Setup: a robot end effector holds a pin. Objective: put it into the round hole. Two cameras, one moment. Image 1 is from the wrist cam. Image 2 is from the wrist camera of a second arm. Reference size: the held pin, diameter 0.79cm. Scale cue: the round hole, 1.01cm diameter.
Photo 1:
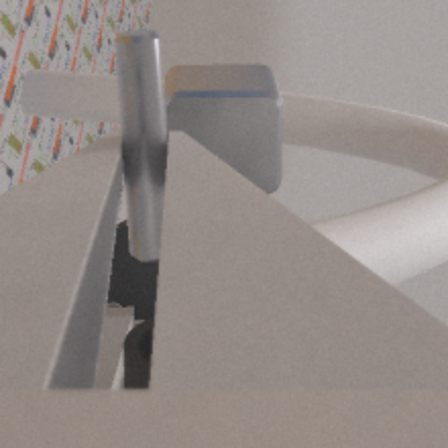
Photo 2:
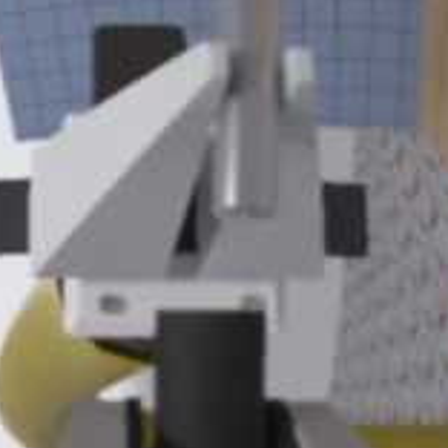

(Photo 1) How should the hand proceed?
Swing the pin's back end 3 degrees right and 3 degrees to the near side, pivoting on its tip. Move the pin 2 mm right and 9 mm to the near side. Then guide it straight in.
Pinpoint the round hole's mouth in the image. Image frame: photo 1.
(167, 343)
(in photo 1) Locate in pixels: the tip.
(152, 254)
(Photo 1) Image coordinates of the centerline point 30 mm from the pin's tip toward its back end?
(140, 85)
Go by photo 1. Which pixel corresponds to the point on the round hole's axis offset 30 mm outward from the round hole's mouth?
(163, 169)
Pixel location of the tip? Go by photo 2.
(244, 219)
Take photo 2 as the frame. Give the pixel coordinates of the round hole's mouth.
(210, 310)
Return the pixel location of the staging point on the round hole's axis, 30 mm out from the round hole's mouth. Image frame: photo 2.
(209, 92)
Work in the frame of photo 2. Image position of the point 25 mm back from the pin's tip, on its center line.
(250, 26)
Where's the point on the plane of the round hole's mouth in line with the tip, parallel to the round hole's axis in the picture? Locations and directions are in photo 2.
(244, 308)
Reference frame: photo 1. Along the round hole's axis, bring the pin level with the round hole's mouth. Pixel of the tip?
(154, 310)
